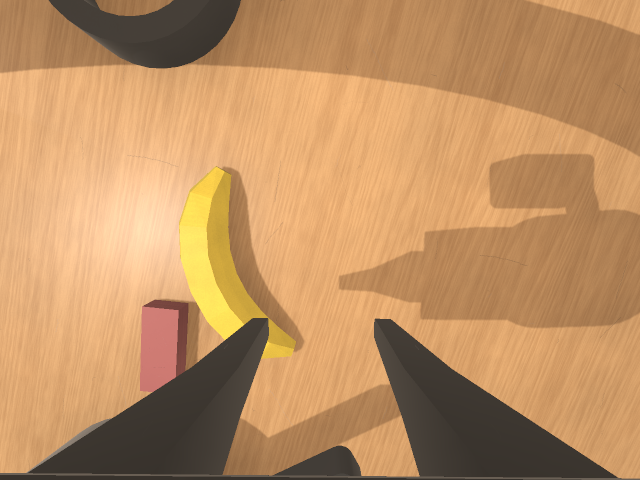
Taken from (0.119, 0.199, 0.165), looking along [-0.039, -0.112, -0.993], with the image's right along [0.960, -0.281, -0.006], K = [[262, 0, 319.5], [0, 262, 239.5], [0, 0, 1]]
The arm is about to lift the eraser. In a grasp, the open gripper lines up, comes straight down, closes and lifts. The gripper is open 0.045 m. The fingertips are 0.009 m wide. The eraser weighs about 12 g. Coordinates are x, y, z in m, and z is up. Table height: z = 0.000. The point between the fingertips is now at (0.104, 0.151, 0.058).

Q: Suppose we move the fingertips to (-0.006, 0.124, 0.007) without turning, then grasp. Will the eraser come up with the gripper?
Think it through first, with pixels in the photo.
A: Open fingertips: (135, 374) and (204, 374)
Their height above the table: 0.007 m
Way in: clear.
The fingers overlap it by 0.005 m from their tips.
Width at the pads: 0.021 m
Once gripped, the pads press on it head-on.
Weight: about 12 g
Center of mass: (164, 346), 0.019 m horizontally from the middle of where it's gripped
The pads can hold that.
Answer: Yes

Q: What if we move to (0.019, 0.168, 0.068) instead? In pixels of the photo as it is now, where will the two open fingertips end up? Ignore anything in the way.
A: (46, 355) and (159, 356)

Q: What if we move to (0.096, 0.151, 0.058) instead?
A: (250, 332) and (355, 332)
